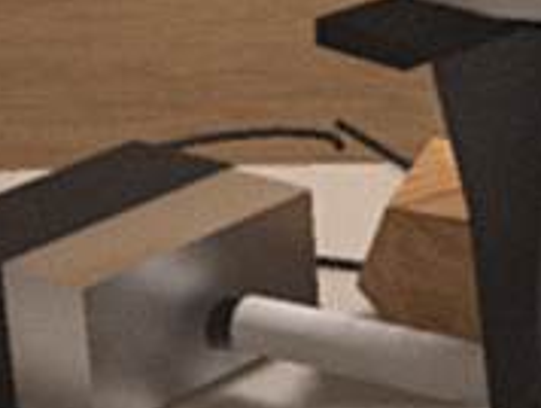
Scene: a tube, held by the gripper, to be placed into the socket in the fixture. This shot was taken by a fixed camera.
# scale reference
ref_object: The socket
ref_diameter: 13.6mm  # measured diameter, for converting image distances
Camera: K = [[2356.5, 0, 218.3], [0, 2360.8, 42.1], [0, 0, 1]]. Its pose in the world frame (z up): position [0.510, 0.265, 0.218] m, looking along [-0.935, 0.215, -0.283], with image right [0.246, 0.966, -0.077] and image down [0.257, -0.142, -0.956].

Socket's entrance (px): (225, 324)
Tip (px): (248, 324)
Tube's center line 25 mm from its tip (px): (336, 343)
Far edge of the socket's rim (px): (243, 330)
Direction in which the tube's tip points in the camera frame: [-0.79, -0.10, 0.60]
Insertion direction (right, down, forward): [-0.71, -0.15, 0.69]
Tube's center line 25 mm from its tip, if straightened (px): (327, 349)
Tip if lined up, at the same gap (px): (249, 332)
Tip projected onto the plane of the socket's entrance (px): (224, 316)
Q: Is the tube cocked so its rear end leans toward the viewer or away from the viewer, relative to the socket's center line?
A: Away
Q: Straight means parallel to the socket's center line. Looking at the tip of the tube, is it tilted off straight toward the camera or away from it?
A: Toward
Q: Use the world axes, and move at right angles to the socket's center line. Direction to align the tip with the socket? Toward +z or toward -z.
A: -z
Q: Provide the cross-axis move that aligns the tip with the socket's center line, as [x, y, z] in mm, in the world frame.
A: [0.0, 0.0, -2.1]
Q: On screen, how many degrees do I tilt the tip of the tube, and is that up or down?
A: 4.2°, up
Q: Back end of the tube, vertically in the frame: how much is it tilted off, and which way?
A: 4.2°, up
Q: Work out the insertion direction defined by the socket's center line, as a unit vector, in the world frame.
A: [-0.85, -0.52, 0.00]
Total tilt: 7.3°
